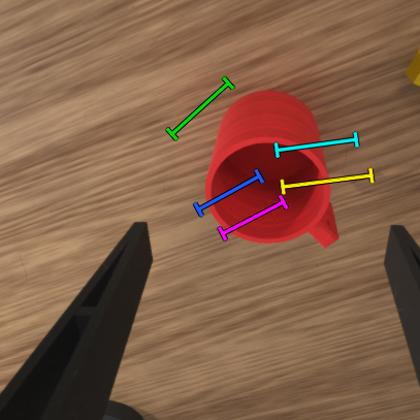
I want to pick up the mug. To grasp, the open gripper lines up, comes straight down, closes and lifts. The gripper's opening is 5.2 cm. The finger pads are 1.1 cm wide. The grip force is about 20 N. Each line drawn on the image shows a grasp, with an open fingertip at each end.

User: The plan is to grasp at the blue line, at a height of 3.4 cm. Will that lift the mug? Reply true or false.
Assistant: true
